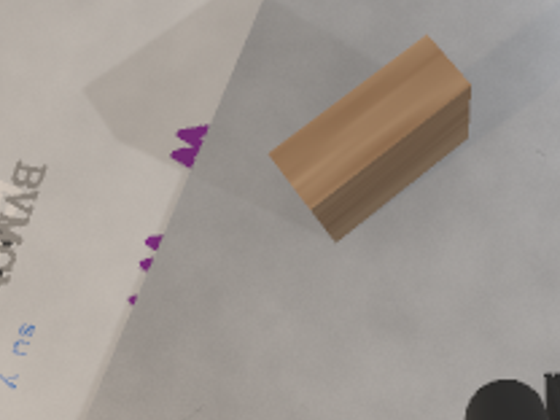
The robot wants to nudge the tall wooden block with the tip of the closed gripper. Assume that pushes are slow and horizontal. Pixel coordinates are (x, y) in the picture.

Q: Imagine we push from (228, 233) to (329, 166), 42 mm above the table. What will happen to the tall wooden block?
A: It slides along with almost no turn.
